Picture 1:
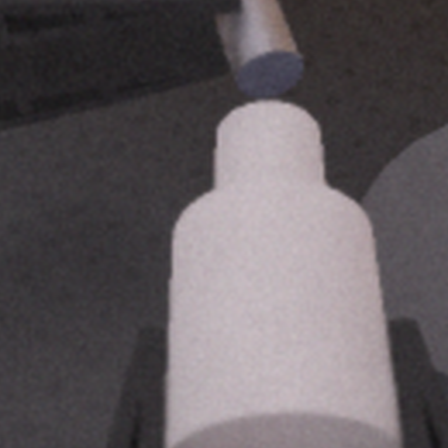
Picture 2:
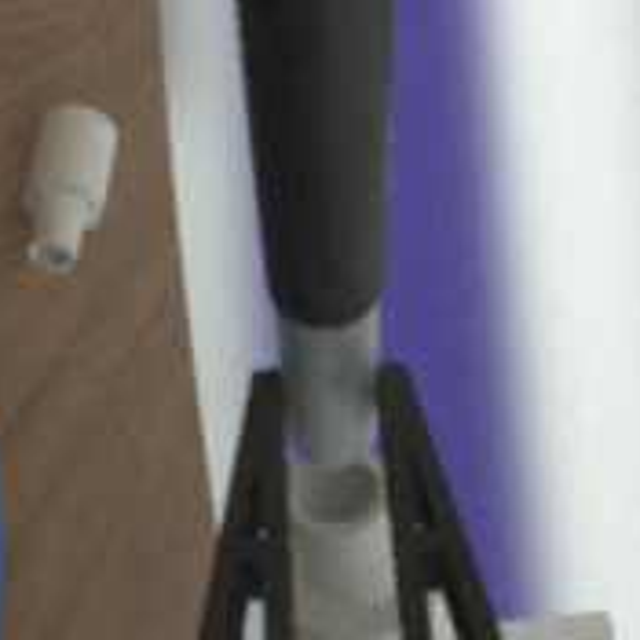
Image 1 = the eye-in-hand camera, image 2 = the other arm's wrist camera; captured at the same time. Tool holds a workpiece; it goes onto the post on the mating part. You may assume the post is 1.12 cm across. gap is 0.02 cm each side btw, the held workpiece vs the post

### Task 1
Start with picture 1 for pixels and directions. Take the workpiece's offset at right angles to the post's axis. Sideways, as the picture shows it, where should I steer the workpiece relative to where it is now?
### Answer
Further right

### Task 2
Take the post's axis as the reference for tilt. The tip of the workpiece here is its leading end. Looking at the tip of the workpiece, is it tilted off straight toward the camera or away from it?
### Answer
Away

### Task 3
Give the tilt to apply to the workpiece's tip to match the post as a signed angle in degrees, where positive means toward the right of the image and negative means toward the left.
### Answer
-12.3°

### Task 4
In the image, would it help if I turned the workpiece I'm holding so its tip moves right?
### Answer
No

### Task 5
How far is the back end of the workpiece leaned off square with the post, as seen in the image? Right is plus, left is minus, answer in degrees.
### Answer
-12.3°

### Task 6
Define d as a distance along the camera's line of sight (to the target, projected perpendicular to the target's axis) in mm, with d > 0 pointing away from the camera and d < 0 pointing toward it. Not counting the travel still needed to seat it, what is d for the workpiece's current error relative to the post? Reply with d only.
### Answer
-0.8
